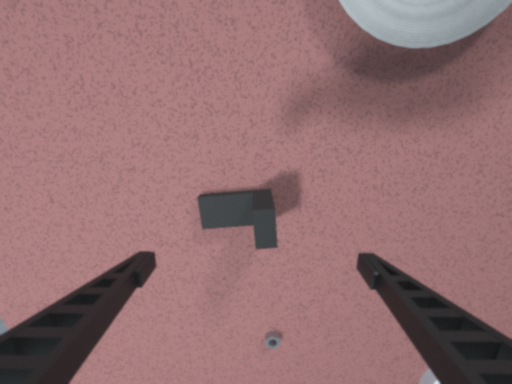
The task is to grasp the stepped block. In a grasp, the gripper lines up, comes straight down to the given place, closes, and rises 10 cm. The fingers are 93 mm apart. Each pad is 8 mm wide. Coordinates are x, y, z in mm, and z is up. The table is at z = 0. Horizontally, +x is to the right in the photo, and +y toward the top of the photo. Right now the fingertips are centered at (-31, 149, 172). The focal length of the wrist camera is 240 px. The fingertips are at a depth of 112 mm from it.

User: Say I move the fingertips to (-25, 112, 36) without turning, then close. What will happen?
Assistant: It's held firmly, and lifts cleanly.
